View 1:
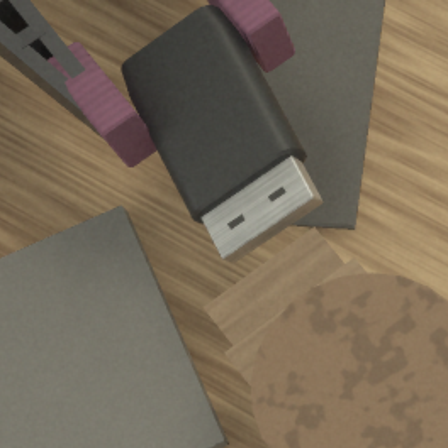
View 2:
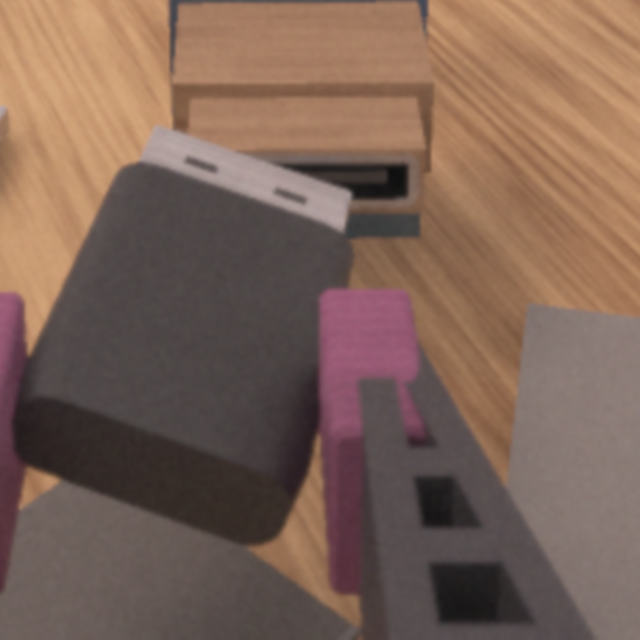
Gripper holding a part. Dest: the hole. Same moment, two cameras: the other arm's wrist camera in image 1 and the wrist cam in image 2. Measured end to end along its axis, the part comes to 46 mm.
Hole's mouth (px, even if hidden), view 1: [265, 274]
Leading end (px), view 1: [273, 231]
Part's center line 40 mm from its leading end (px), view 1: [186, 67]
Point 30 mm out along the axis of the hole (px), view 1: [177, 166]
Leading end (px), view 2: [248, 173]
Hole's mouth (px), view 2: [306, 181]
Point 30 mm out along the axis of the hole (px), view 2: [316, 360]
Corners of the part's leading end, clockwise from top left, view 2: [155, 122], [353, 191], [340, 224], [145, 156]
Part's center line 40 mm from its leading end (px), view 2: [164, 421]
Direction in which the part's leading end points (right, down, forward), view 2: [0.19, -0.37, 0.91]
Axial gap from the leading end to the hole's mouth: 4.4 mm
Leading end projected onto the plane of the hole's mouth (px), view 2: [248, 151]
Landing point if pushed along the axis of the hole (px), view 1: [286, 247]
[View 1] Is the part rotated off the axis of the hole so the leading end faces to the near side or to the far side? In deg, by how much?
Far side, 1°
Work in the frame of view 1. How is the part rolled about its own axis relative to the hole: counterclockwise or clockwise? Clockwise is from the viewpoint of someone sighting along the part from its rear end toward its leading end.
Clockwise
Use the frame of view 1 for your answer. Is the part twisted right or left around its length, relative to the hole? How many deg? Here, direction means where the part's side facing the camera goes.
Left, 16°
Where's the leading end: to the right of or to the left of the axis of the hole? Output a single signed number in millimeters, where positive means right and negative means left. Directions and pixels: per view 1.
6.5
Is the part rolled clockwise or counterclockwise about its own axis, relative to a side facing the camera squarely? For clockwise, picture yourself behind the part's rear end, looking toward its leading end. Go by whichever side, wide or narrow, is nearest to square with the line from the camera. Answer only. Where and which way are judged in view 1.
Clockwise
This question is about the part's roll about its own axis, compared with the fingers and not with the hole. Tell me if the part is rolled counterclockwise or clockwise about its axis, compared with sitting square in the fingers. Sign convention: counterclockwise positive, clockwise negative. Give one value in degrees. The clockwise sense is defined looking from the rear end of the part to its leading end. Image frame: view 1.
-16
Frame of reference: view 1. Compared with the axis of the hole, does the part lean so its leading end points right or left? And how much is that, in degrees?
Left, 10°
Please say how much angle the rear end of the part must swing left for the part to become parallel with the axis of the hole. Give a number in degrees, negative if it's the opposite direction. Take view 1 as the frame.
10
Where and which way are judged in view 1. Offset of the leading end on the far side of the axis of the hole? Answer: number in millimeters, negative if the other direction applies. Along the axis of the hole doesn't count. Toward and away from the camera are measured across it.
-3.7
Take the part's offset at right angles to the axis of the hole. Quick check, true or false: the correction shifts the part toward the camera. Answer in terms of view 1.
False
